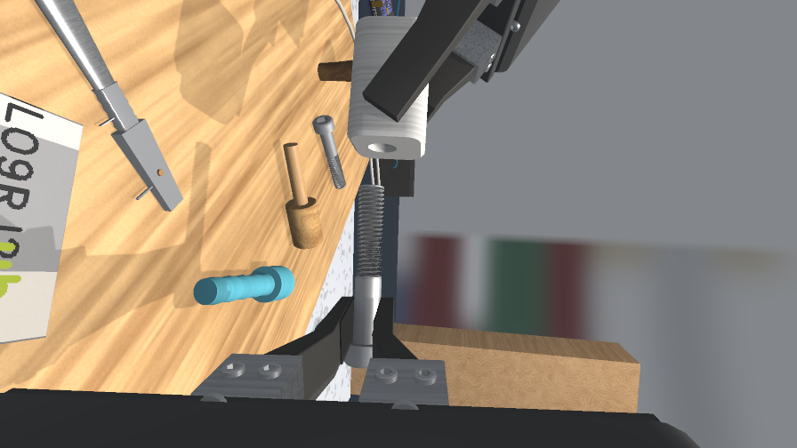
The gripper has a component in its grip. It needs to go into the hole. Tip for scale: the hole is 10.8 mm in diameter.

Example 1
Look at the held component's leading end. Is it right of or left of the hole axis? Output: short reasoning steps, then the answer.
Tip at (371, 186), hole at (382, 148)
Gap along the axis ≈ 14.6 mm
Pushed straight in, it lands at (374, 148)
Its miss has a component of 8.1 px left
Scale that way ≈ 2.66 px/mm
Offset = 8.1 / 2.66 = 3.0 mm
=> Left
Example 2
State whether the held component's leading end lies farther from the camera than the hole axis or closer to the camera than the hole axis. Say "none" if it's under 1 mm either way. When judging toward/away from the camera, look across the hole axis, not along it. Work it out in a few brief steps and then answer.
Tip at (371, 186), hole at (382, 148)
Gap along the axis ≈ 14.6 mm
Pushed straight in, it lands at (374, 148)
Its miss has a component of 1.5 px farther from the camera
Scale that way ≈ 0.81 px/mm
Offset = 1.5 / 0.81 = 1.9 mm
=> Farther
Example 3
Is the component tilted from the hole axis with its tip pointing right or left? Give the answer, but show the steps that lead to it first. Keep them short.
Tip at (371, 186)
50 mm back along its center line: (366, 323)
If it were straight, that would be at (361, 323)
The difference has a component of 5.0 px right
At about 2.78 px/mm, that's 5.0 / 2.78 = 1.8 mm
Its back end leans asin(1.8 / 50) = 2° that way, so its tip points left
=> Left
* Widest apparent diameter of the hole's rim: 29 px
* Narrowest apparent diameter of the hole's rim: 9 px
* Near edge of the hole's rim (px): (382, 143)
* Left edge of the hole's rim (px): (368, 146)
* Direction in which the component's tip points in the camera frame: [0.03, -1.00, 0.10]
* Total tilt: 2°
